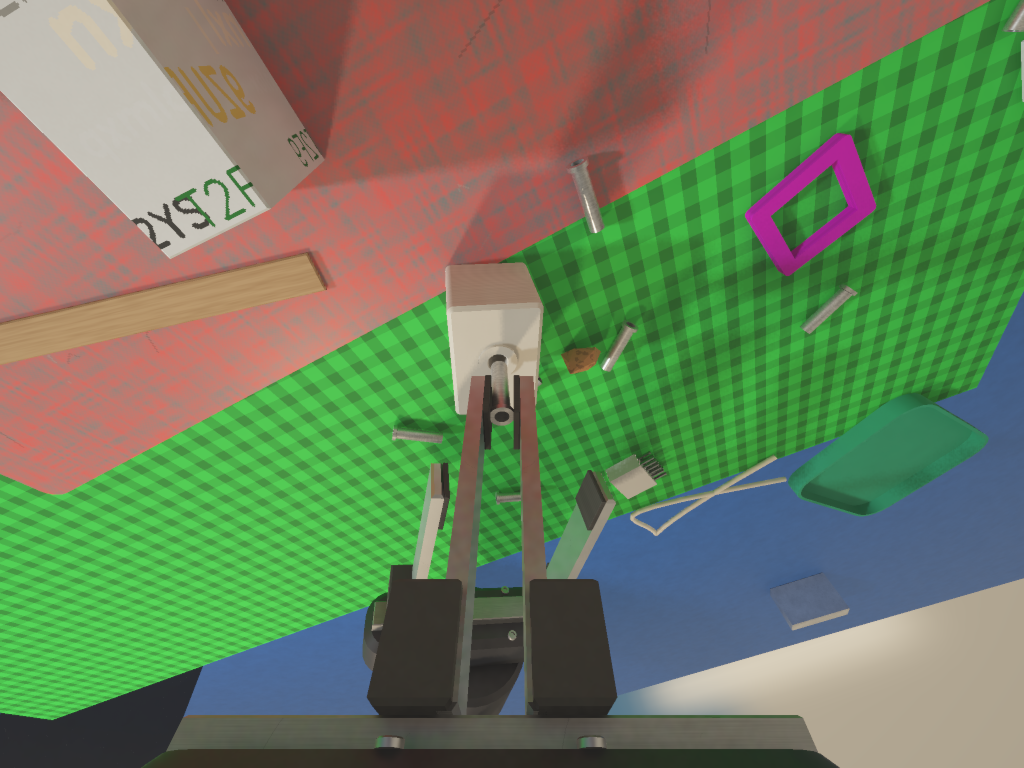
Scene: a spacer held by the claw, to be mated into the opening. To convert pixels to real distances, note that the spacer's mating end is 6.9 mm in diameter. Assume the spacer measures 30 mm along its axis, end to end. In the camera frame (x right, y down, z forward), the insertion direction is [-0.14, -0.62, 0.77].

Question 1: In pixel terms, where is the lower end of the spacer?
[499, 367]
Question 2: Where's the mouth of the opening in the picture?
[498, 362]
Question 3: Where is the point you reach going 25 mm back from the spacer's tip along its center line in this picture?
[501, 407]
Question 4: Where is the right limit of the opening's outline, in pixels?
[507, 361]
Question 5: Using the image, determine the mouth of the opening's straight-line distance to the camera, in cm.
17.4 cm
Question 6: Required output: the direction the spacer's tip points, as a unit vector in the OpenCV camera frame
[-0.06, -0.63, 0.77]
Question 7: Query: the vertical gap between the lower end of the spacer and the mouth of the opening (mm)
4 mm
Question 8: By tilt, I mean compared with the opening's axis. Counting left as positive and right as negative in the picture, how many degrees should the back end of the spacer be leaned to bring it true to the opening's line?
-5°
